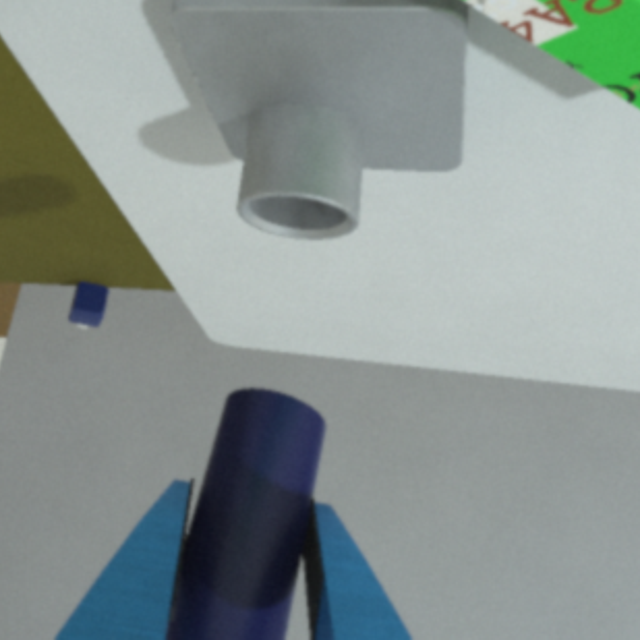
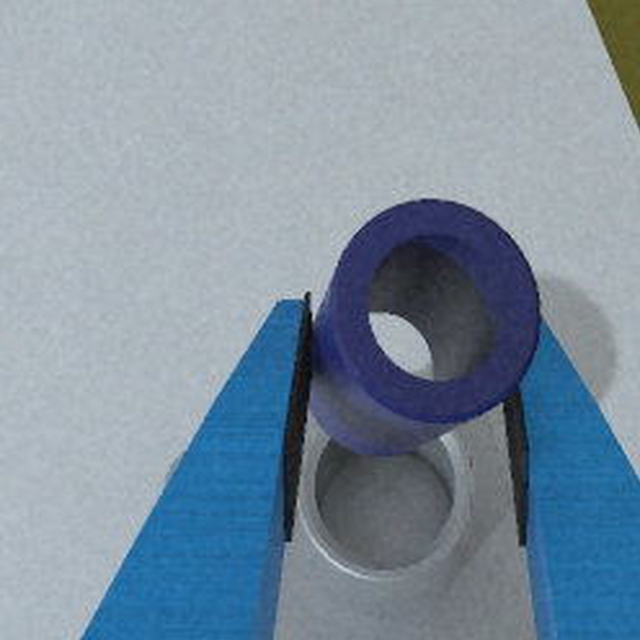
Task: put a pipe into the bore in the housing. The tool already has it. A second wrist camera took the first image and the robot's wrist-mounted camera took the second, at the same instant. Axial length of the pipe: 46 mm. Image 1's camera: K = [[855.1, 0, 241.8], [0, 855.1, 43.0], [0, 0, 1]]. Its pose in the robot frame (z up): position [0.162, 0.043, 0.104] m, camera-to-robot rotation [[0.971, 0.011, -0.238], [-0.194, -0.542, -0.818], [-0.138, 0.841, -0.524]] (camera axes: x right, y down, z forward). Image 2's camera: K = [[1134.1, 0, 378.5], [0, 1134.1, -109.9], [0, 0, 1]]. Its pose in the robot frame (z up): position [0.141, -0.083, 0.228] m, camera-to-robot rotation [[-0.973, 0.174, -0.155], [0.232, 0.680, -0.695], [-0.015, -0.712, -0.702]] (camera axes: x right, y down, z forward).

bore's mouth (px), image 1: (297, 218)
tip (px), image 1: (275, 415)
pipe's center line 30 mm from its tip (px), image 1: (237, 572)
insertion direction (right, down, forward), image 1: [0.14, -0.84, 0.52]
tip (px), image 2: (381, 367)
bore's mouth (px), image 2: (384, 479)
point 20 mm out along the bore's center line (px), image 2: (383, 432)
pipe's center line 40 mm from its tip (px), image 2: (428, 314)
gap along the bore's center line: 43.4 mm
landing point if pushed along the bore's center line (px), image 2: (384, 479)
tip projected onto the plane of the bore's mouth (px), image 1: (297, 218)
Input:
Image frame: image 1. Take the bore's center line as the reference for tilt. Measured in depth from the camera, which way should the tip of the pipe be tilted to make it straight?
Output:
Toward the camera
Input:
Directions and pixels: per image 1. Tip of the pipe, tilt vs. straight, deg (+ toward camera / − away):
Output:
-16°
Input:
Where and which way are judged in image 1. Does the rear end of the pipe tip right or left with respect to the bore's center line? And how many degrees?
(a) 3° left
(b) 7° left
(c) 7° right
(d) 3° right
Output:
b
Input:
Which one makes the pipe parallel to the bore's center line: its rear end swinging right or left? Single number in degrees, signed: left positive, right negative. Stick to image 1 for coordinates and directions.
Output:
-7
